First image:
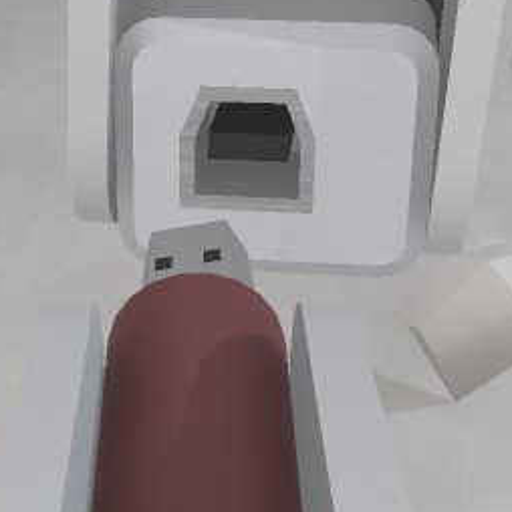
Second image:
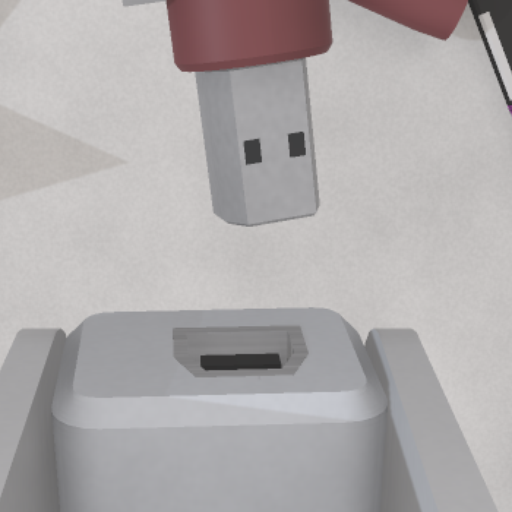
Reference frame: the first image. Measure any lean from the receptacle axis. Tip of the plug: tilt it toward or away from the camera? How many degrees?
Away, 4°

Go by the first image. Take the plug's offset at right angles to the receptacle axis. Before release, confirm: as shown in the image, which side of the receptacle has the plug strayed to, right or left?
Left

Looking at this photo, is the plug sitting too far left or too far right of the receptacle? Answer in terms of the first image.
It's sitting too far left.

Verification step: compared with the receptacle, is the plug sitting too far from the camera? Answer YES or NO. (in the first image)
YES

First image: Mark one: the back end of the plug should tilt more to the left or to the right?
left

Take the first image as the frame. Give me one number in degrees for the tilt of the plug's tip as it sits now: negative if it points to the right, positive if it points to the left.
+8°

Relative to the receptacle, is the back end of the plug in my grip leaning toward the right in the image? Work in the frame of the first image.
Yes

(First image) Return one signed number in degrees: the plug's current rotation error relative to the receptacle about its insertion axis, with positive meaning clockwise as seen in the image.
-10
